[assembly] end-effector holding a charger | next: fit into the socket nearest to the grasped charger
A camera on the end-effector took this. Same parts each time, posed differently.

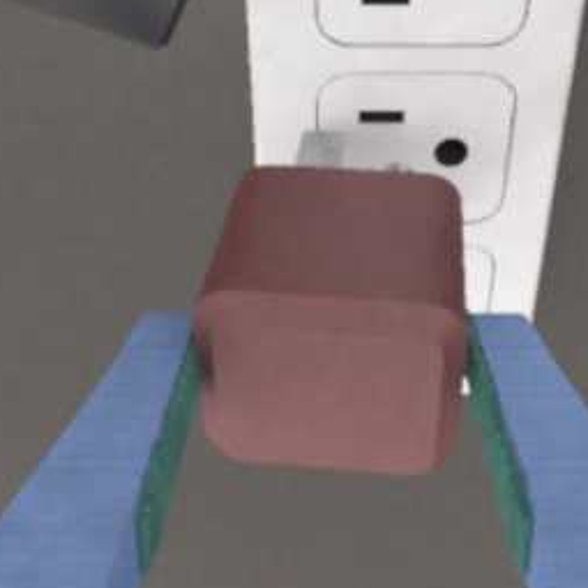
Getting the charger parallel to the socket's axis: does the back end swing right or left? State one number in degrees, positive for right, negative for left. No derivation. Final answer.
6

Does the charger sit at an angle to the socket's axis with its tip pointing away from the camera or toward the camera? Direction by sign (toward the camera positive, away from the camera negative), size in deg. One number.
-1

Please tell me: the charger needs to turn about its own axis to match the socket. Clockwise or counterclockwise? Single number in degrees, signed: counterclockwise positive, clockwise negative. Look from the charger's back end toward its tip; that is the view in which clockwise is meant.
0

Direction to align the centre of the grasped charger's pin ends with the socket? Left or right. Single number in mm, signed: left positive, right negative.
-9

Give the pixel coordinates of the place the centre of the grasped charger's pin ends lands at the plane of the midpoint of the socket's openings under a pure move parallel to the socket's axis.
(357, 156)

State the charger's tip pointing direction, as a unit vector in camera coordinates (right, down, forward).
[0.10, -0.53, 0.84]

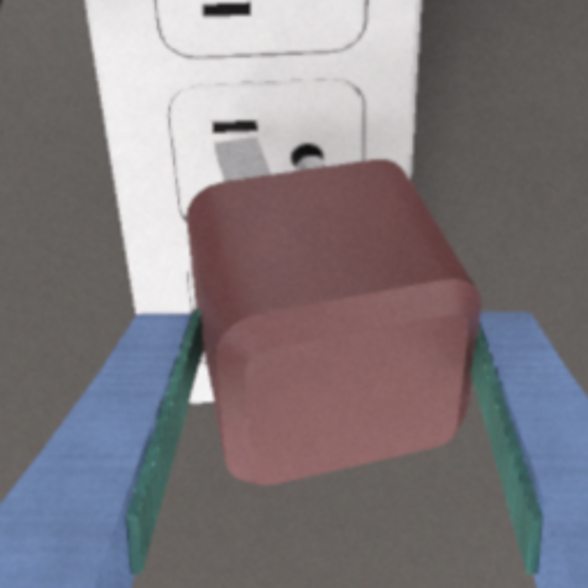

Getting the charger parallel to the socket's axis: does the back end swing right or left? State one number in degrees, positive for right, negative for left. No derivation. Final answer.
-10

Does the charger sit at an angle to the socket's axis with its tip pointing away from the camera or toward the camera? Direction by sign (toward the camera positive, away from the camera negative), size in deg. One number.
1

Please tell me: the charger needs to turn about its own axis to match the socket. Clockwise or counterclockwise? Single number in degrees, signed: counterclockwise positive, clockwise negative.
0

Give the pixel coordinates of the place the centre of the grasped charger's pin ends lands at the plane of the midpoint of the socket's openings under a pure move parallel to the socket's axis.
(269, 150)

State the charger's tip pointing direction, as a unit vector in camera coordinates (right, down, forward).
[-0.27, -0.52, 0.81]
